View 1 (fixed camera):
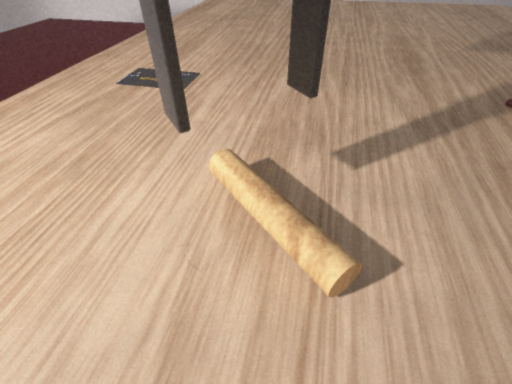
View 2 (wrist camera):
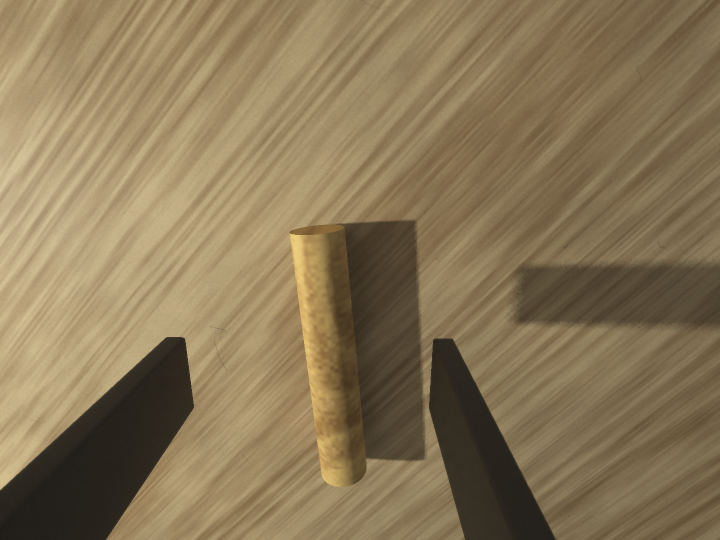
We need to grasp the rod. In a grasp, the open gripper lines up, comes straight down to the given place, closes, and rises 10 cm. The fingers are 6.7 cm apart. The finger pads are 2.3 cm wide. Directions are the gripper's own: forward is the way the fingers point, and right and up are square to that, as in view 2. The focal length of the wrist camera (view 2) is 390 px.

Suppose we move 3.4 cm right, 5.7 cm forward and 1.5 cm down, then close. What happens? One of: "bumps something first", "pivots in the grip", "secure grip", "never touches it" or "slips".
bumps something first

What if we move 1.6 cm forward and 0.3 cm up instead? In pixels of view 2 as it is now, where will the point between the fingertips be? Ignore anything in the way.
[316, 337]

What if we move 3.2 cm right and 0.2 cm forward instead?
[423, 368]
